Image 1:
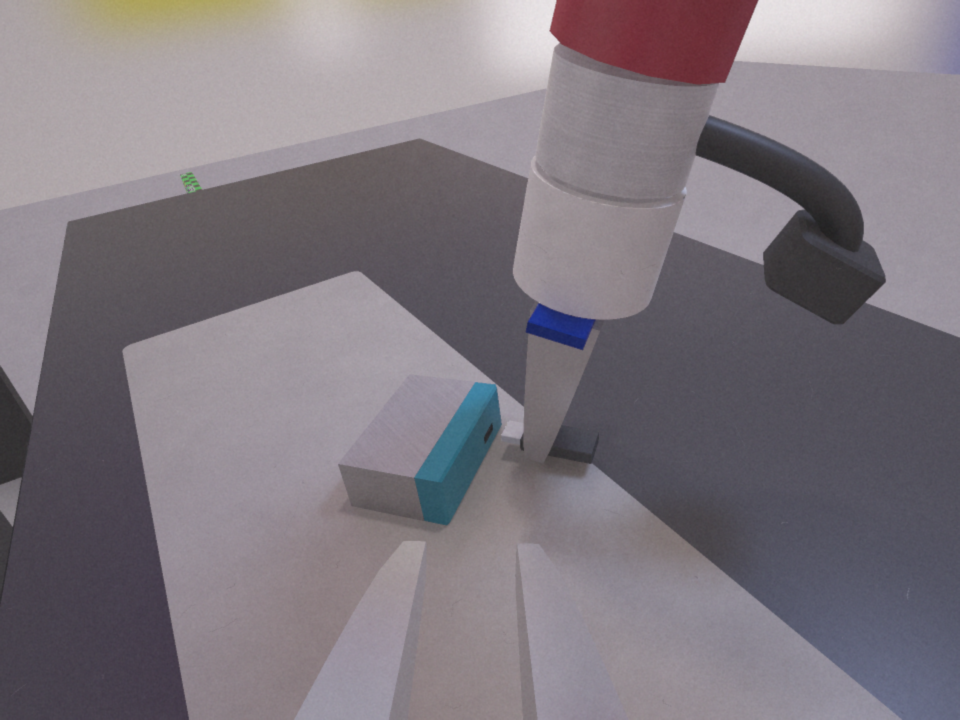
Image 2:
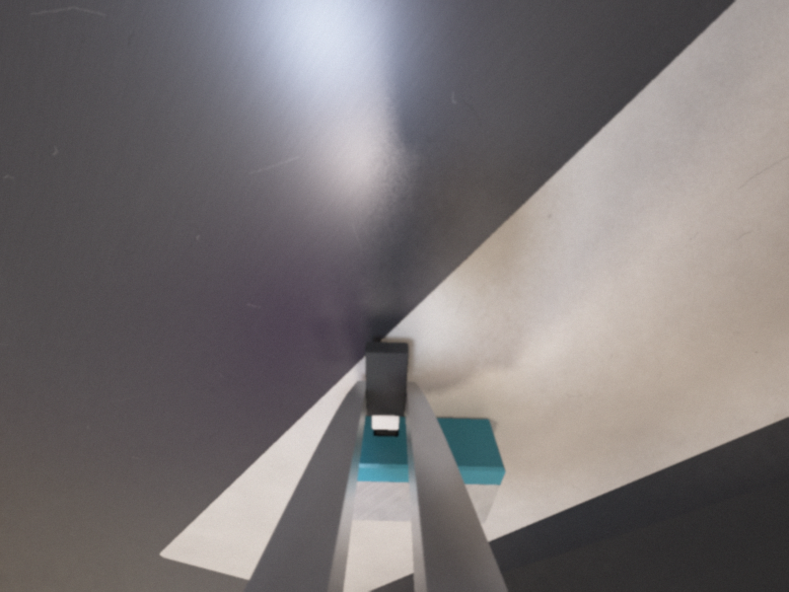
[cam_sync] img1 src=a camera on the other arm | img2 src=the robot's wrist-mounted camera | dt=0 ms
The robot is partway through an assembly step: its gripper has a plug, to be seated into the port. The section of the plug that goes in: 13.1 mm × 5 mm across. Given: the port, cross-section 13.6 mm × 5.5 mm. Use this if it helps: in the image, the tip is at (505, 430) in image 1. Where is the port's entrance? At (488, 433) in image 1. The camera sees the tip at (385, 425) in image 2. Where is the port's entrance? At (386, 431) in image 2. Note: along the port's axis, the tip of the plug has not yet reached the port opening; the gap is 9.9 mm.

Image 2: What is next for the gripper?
Tilt the plug's tail end 3 degrees towards the camera, pivoting on its tip. Shift the plug 3.2 mm away from the camera. Then guide it straight in.
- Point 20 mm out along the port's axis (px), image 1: (523, 438)
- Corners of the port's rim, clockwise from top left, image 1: (492, 421), (493, 429), (484, 445), (483, 437)
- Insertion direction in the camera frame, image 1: [-0.93, -0.09, 0.35]
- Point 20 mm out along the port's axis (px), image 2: (386, 406)
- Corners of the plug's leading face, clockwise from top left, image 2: (373, 421), (398, 421), (398, 429), (372, 429)
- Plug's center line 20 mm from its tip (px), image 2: (386, 396)
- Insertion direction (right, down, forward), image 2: [-0.03, 0.86, 0.50]
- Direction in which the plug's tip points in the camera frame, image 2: [-0.03, 0.89, 0.45]
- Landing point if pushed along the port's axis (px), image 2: (385, 437)
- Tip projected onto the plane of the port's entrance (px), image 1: (488, 428)
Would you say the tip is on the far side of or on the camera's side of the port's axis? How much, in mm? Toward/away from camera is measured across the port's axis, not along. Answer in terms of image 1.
1.9 mm to the camera's side
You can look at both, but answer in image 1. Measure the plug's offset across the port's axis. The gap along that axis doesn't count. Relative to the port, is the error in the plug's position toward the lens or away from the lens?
Toward the lens
